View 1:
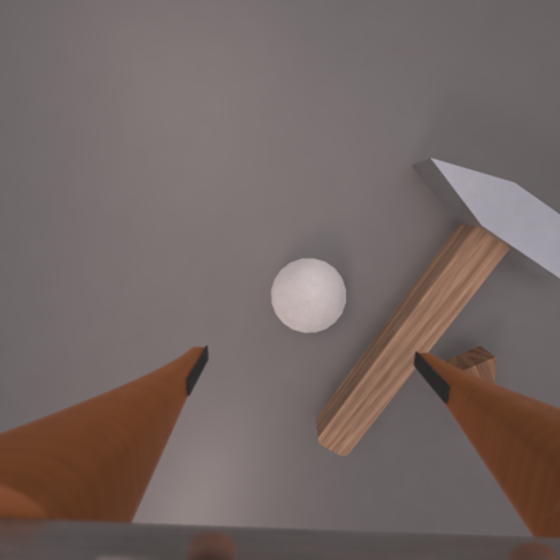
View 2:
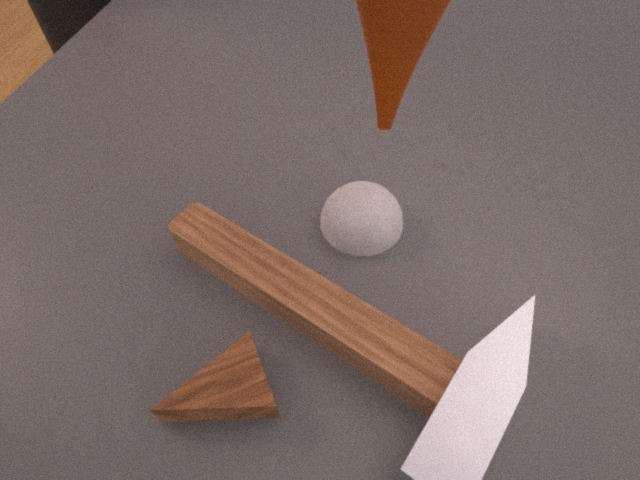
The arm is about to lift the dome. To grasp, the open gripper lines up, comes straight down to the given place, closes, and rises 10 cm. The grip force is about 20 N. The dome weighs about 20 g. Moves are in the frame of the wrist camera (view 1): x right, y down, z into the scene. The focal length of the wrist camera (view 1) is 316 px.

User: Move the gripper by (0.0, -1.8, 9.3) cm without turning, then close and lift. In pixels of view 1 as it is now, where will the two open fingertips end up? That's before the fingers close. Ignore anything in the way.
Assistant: (241, 292) and (353, 295)

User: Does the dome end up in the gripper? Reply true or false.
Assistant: true

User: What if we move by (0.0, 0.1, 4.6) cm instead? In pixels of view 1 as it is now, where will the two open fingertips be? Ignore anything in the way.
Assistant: (229, 333) and (375, 337)

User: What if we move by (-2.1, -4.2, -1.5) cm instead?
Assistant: (129, 227) and (366, 232)

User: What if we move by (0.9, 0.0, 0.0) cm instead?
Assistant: (234, 352) and (440, 358)

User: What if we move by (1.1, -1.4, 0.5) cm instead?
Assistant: (239, 312) and (437, 317)

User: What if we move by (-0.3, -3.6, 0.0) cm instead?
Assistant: (199, 250) and (405, 255)

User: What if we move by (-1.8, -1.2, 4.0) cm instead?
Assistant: (188, 307) and (340, 311)
